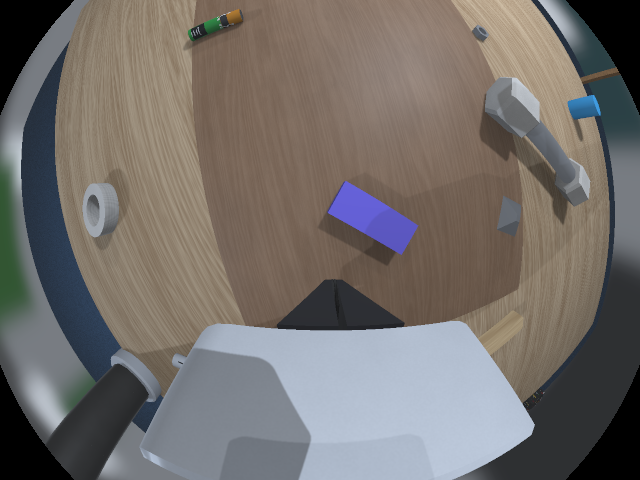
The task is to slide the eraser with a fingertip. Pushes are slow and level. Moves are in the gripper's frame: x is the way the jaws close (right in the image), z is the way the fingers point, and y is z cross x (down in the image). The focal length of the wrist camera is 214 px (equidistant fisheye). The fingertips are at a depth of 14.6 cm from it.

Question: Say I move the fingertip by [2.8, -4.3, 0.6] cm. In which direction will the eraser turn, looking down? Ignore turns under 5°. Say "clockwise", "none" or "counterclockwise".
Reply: counterclockwise

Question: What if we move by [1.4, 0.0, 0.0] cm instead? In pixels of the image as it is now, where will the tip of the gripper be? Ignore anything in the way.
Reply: [352, 287]

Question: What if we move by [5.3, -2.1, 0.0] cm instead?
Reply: [409, 260]

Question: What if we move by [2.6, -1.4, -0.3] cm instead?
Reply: [372, 272]
